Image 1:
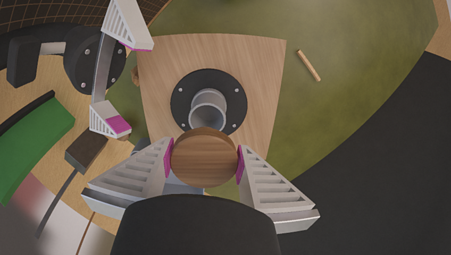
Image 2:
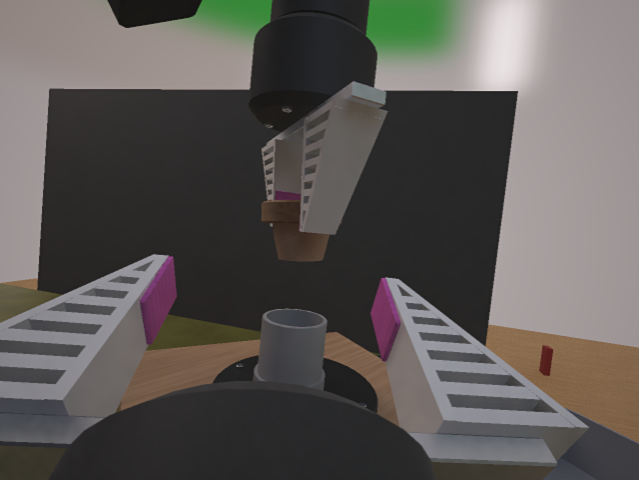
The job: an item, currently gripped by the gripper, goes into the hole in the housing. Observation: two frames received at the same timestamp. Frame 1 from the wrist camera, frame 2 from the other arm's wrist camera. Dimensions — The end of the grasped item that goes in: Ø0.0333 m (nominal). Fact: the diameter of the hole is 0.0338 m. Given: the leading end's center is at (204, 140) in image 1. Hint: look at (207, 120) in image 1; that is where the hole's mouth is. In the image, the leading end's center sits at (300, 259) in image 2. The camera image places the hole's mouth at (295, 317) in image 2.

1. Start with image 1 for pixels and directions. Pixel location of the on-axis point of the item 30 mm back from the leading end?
(204, 163)
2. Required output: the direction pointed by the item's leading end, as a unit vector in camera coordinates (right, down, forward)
[-0.09, -0.46, 0.88]
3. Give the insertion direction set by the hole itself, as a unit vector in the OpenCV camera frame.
[-0.04, -0.51, 0.86]
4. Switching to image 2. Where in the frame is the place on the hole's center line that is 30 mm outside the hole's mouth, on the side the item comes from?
(300, 267)
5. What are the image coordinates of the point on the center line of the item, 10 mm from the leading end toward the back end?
(301, 242)
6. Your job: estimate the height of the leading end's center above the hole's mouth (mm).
34.8 mm
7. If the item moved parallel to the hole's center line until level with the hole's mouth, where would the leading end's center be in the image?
(295, 317)
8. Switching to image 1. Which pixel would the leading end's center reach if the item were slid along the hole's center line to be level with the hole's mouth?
(207, 120)
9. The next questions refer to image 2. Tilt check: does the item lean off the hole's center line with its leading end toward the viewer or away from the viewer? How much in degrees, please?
toward, 0.9 deg
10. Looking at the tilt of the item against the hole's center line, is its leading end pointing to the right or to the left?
right
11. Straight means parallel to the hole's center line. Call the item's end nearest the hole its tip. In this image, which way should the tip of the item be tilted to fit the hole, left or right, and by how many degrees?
Left, 4.2 degrees
